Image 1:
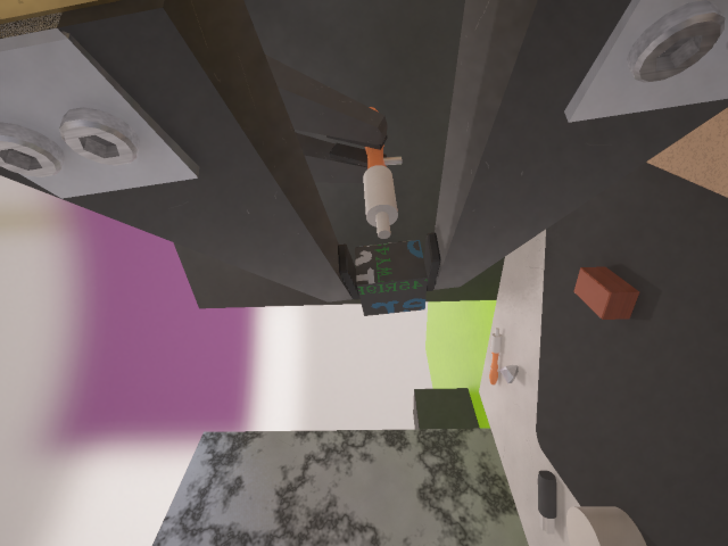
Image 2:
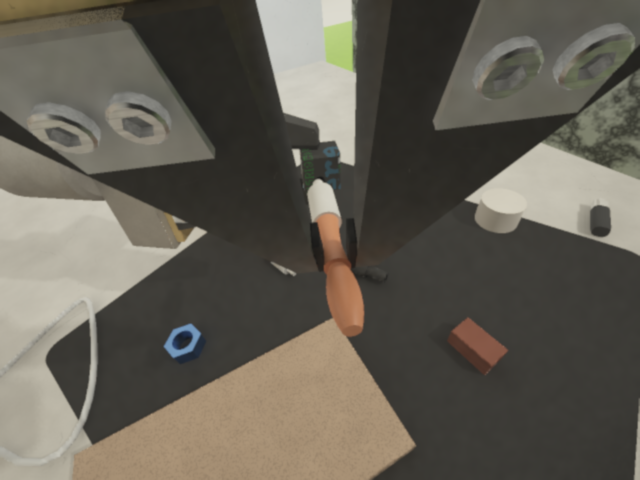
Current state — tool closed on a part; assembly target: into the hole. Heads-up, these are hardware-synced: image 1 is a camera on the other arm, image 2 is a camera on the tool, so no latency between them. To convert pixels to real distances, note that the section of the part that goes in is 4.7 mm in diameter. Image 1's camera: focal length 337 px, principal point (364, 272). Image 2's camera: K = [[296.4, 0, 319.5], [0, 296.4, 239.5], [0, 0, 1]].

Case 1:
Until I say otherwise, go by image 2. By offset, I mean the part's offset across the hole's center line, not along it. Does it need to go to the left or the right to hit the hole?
right
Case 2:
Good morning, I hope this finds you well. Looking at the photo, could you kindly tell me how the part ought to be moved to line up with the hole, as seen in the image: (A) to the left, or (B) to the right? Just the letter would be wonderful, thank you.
B
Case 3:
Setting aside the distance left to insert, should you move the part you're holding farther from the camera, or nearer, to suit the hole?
Farther
